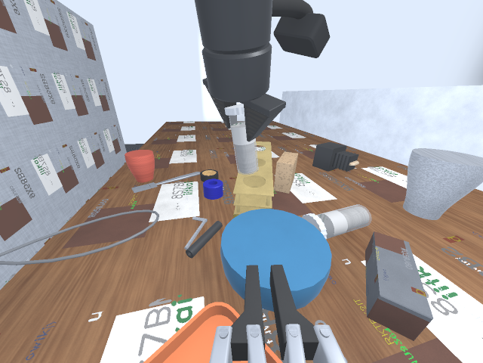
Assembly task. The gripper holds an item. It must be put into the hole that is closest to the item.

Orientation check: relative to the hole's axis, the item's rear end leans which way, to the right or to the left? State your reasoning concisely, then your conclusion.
Tip at (248, 170)
50 mm back along its center line: (243, 134)
If it were straight, that would be at (249, 135)
The difference has a component of 5.9 px to the left
At about 0.82 px/mm, that's 5.9 / 0.82 = 7.2 mm
Its rear end leans asin(7.2 / 50) = 8° that way, so its tip points to the right
Answer: Left
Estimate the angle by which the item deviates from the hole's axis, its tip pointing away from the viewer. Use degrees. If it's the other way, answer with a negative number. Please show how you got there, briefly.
If it were straight, the item would be seen about 58° from end-on
It's seen about 64° from end-on
Its rear end leans 64 - 58 = 6° away from the viewer, so its tip points toward the viewer
Answer: -6
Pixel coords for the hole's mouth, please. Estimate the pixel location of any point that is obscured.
(254, 180)
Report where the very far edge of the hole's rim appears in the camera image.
(254, 174)
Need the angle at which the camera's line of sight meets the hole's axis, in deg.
55°
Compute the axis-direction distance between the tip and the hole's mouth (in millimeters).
11.8 mm
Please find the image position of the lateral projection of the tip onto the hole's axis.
(254, 173)
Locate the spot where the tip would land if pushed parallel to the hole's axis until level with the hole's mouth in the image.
(247, 177)
